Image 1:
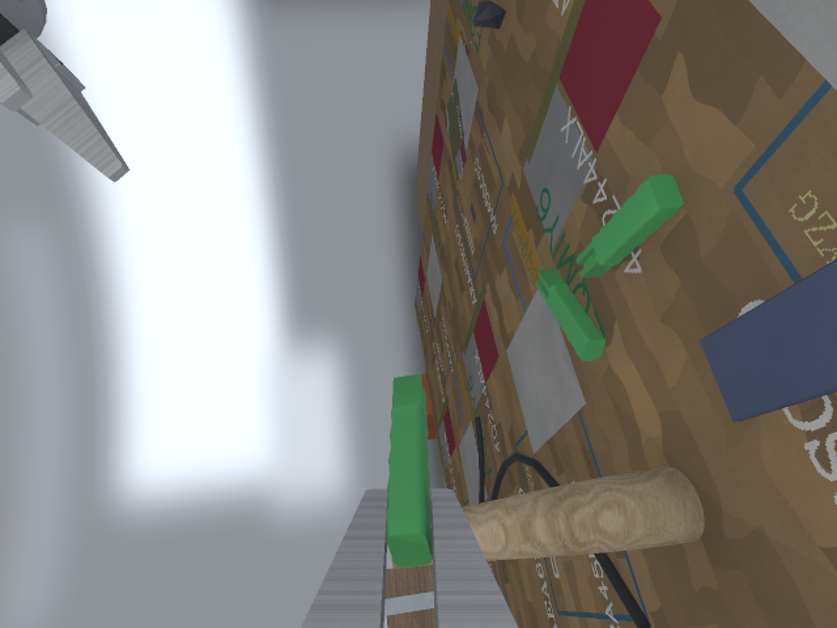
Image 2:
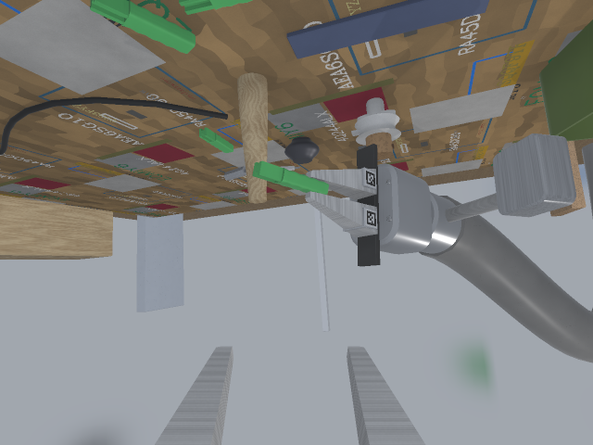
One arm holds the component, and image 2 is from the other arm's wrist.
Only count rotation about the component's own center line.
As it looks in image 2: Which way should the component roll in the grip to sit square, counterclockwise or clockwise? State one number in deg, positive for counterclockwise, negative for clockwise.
+11
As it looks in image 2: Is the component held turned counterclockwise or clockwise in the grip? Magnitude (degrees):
11° clockwise
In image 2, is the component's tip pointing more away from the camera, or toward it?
toward
